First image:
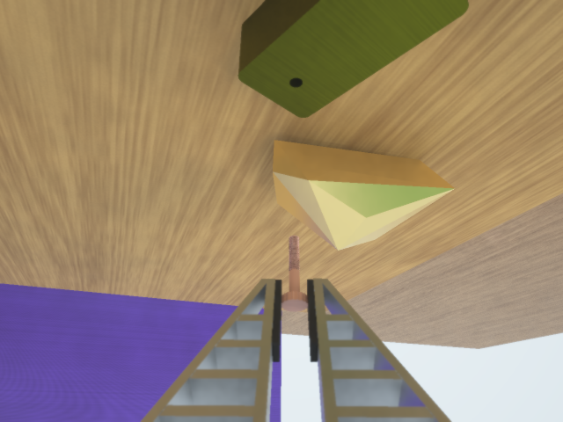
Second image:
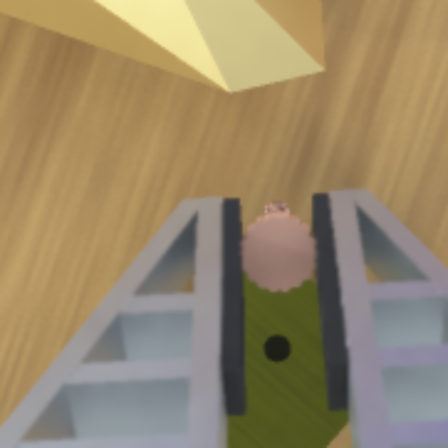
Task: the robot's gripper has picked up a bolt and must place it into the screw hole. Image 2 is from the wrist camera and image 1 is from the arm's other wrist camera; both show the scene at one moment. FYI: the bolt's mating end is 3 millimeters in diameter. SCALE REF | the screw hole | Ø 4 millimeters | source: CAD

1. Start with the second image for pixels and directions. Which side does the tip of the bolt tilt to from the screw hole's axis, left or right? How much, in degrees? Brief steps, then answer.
Tip at (276, 214)
20 mm back along its center line: (278, 251)
If it were straight, that would be at (275, 205)
The difference has a component of 2.6 px right
At about 10.75 px/mm, that's 2.6 / 10.75 = 0.2 mm
Its tail end leans asin(0.2 / 20) = 1° that way, so its tip points left
So: Left, 1°
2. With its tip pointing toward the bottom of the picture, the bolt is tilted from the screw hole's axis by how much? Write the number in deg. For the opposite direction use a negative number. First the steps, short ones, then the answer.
Tip at (276, 214)
20 mm back along its center line: (278, 251)
If it were straight, that would be at (275, 205)
The difference has a component of 45.9 px toward the bottom of the picture
At about 10.75 px/mm, that's 45.9 / 10.75 = 4.3 mm
Its tail end leans asin(4.3 / 20) = 12° that way, so its tip points toward the top of the picture
So: -12
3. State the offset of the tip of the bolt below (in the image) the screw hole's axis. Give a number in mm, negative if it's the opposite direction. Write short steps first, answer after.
Tip at (276, 214), screw hole at (277, 348)
Gap along the axis ≈ 42.6 mm
Pushed straight in, it lands at (277, 225)
Its miss has a component of 122.5 px toward the top of the picture
Scale that way ≈ 6.86 px/mm
Offset = 122.5 / 6.86 = 17.9 mm
So: -17.9
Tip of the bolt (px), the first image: (294, 237)
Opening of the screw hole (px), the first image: (296, 82)
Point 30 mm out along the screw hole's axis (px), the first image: (297, 168)
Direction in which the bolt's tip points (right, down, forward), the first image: [0.01, -0.78, 0.63]
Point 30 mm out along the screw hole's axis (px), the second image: (276, 366)
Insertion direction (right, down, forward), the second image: [0.01, -0.01, 1.00]
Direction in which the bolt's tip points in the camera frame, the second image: [0.00, -0.22, 0.98]
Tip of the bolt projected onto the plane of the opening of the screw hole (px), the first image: (293, 120)
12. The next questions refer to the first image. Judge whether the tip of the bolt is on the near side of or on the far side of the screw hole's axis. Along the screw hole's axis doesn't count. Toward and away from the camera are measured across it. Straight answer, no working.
Far side
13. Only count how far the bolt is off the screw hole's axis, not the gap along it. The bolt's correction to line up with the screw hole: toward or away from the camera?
Toward
